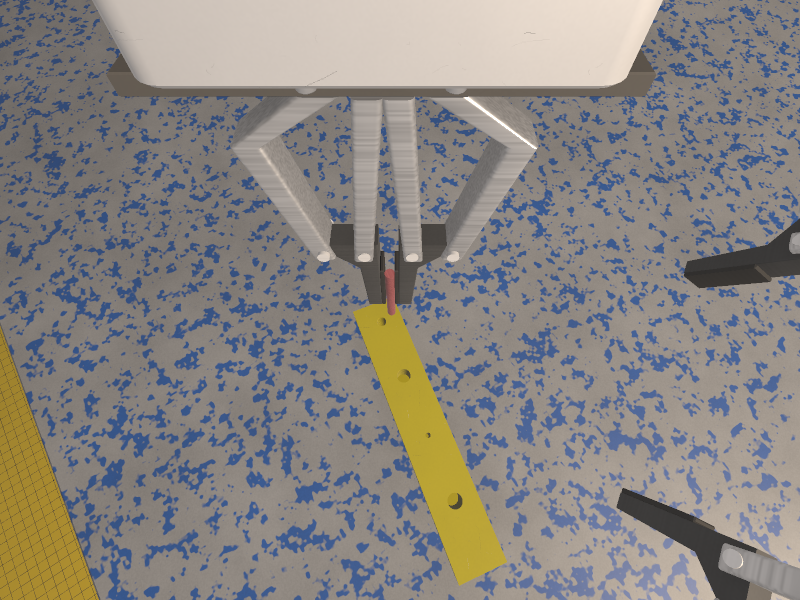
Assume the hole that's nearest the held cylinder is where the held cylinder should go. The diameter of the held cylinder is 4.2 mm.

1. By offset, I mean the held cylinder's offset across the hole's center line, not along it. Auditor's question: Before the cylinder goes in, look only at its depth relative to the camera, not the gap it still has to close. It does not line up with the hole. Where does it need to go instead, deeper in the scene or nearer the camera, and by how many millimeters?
Nearer the camera, 4.0 mm
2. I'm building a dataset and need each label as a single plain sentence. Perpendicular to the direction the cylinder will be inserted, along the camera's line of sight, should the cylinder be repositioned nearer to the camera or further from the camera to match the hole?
It should be repositioned nearer to the camera.
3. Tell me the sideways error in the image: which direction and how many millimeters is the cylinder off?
Right, 5.7 mm
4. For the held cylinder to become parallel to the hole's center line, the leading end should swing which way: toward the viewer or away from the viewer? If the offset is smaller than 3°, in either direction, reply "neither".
neither
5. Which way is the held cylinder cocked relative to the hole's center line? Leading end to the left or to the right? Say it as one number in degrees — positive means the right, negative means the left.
0
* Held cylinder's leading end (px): (391, 311)
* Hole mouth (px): (381, 321)
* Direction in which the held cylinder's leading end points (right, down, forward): [0.00, 0.35, 0.94]
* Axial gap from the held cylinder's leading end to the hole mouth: 3.2 mm
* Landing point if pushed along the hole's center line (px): (391, 313)
